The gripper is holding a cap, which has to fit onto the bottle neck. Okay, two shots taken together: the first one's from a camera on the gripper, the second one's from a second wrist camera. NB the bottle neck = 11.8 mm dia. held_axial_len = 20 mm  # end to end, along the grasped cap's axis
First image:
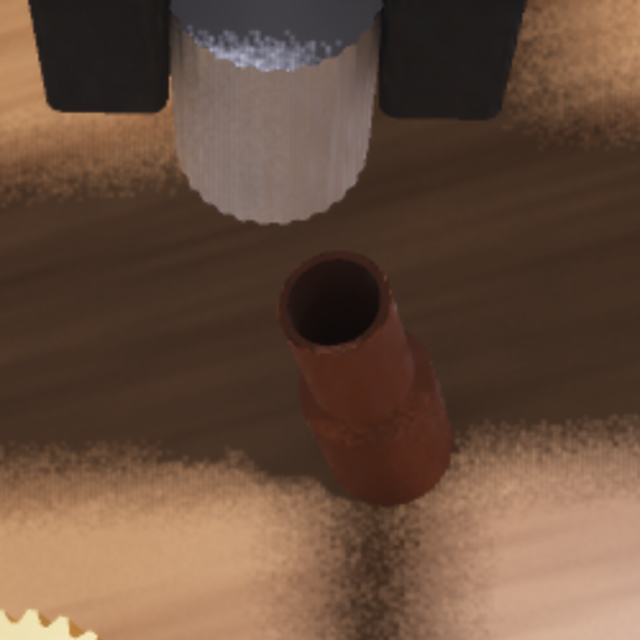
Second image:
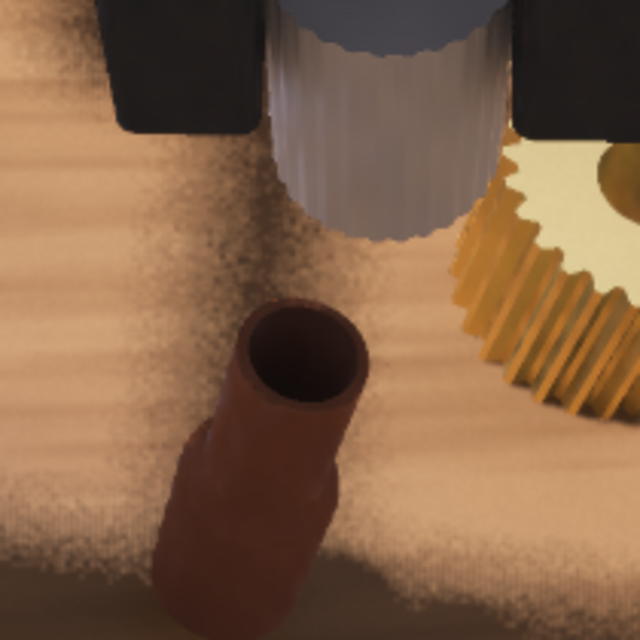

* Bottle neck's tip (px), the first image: x=333, y=302
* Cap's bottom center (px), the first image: x=271, y=141
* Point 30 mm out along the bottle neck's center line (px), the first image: x=273, y=149
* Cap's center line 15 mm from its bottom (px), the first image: x=274, y=25
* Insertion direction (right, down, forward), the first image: [0.23, 0.26, 0.94]
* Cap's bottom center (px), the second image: x=386, y=144
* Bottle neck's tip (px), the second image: x=303, y=354
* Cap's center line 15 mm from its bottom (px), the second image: x=390, y=4
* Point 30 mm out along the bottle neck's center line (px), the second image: x=384, y=125
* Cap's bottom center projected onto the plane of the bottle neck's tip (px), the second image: x=306, y=366
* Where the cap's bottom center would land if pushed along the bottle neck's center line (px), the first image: x=330, y=291
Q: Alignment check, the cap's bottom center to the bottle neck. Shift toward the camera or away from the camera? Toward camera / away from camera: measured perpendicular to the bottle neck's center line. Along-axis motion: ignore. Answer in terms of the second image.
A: Away
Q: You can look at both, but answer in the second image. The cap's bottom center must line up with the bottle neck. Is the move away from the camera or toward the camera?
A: Away
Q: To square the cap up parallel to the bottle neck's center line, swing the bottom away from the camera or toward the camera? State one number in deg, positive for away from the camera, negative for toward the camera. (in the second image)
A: -7
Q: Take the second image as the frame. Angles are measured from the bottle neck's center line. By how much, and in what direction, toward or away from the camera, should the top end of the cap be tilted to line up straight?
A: 7° away from the camera
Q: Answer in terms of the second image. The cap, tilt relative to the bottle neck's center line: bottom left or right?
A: Right
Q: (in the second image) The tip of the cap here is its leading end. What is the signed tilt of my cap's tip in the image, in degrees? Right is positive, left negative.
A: 11°
